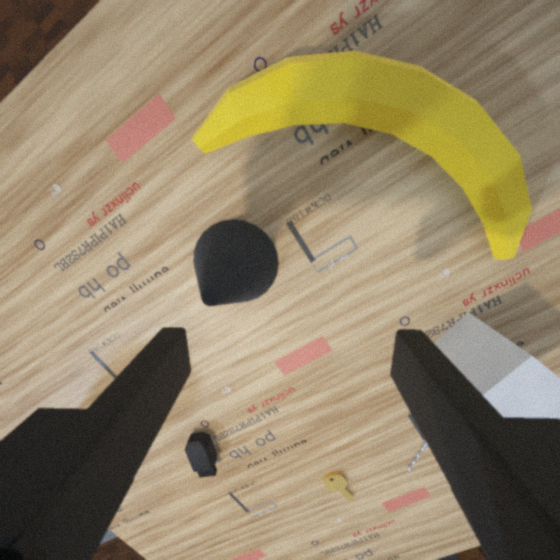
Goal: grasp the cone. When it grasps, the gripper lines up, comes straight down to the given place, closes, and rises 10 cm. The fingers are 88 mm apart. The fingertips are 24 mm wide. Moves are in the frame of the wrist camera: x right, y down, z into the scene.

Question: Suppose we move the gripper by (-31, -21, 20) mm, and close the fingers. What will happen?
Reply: It's held firmly, and lifts cleanly.

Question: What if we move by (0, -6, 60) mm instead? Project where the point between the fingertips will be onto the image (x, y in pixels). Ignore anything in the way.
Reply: (286, 318)

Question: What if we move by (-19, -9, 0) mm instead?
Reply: (245, 330)

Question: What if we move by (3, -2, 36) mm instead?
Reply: (292, 332)

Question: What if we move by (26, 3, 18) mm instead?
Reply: (340, 349)
